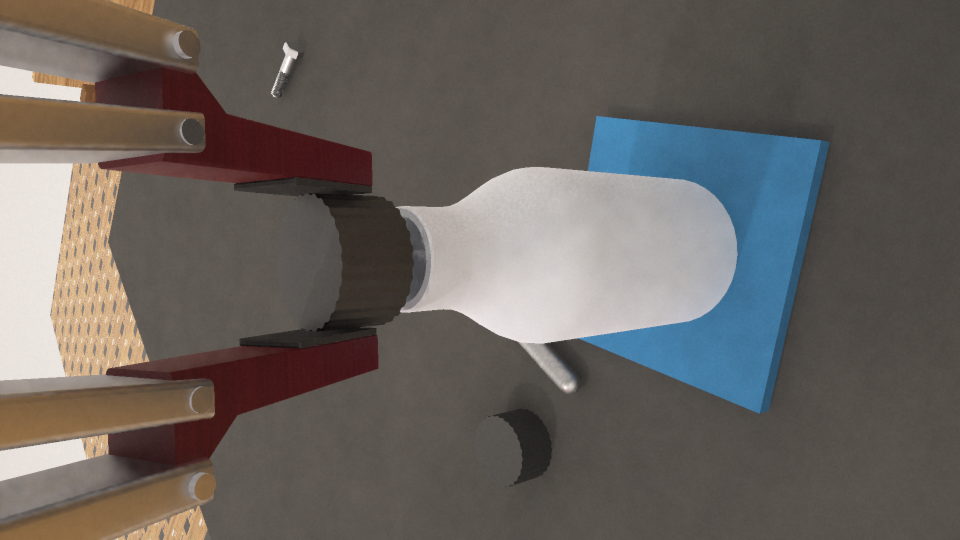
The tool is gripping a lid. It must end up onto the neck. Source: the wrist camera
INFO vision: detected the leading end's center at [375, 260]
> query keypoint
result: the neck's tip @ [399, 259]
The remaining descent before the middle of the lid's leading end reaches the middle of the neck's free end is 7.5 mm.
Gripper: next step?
It's lined up and straight, so slide it straight on.

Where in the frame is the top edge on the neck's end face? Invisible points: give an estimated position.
[398, 208]

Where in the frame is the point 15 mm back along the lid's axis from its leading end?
[323, 262]

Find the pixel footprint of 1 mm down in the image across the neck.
3.8

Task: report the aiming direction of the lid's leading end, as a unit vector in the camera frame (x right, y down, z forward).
[0.74, -0.03, 0.67]

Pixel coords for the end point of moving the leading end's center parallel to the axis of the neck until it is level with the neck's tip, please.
[400, 259]

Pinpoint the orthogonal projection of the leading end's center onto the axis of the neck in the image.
[375, 260]
